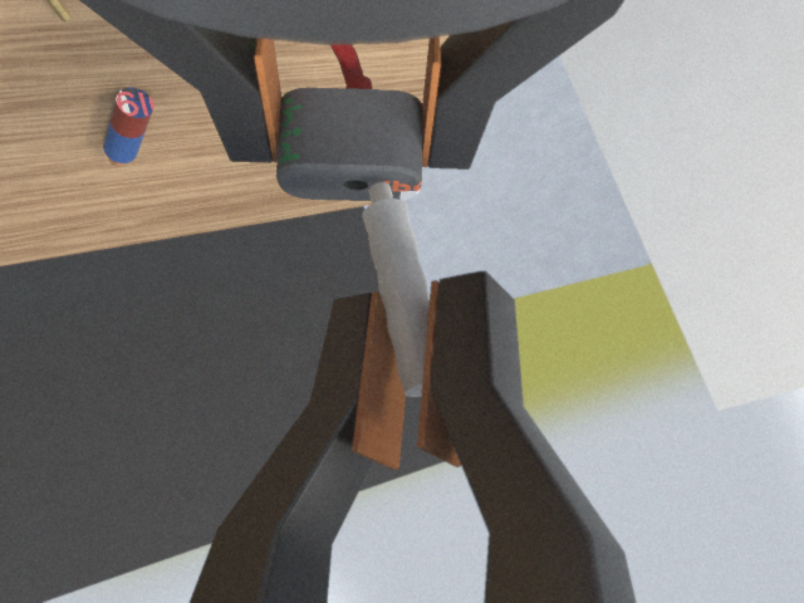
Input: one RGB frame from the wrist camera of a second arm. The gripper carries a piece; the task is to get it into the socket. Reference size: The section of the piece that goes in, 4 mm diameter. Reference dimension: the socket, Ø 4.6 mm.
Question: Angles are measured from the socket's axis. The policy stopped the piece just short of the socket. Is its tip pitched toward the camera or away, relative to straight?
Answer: Its tip is pitched away from the camera.
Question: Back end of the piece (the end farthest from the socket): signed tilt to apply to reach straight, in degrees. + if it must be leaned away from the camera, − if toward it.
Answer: 10°
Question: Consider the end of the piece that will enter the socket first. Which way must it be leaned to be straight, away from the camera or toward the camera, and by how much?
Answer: Toward the camera, 10°
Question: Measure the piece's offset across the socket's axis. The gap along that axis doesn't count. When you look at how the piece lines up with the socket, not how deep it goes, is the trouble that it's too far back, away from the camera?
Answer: No
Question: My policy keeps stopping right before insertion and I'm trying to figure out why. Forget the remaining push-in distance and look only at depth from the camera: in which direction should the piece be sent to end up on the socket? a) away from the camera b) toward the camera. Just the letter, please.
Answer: a
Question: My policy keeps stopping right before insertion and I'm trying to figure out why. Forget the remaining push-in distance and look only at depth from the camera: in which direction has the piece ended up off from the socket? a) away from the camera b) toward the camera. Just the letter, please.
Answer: b
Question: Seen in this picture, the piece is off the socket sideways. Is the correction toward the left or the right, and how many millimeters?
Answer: Toward the left, 4.4 mm
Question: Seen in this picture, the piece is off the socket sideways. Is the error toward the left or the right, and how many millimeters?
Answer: Toward the right, 4.4 mm
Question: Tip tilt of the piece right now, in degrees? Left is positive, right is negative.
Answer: +13°
